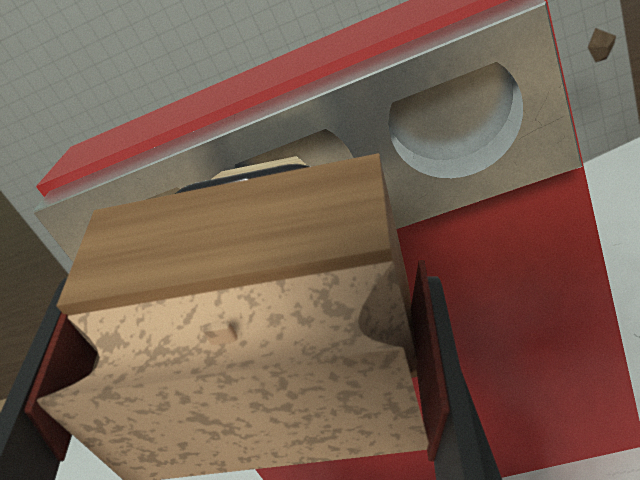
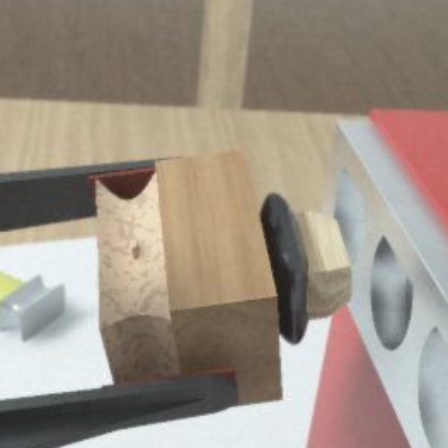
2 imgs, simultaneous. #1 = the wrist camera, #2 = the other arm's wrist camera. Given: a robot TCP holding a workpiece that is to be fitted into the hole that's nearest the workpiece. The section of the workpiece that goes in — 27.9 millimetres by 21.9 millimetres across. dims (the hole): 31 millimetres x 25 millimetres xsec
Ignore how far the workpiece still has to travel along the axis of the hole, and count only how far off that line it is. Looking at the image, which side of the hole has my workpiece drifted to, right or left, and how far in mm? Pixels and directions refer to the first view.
Left, 7 mm
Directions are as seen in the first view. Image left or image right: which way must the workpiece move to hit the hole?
Image right
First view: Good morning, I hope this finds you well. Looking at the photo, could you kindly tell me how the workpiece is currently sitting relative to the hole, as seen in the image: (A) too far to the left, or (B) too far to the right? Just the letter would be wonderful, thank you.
A
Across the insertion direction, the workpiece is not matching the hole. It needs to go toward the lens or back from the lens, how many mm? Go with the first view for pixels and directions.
Back from the lens, 4 mm.
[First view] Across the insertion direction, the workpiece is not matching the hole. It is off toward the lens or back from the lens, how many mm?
Toward the lens, 4 mm.
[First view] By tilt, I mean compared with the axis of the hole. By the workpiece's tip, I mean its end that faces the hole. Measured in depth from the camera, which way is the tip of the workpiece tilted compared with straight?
Toward the camera
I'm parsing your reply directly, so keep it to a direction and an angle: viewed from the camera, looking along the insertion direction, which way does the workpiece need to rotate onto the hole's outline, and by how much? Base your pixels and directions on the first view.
counterclockwise 9.6°
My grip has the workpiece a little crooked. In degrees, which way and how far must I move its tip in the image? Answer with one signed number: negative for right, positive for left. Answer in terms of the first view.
-3.9°
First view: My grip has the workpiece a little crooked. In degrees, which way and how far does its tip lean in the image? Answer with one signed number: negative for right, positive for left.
3.9°
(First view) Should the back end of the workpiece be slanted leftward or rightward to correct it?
It should be slanted leftward.
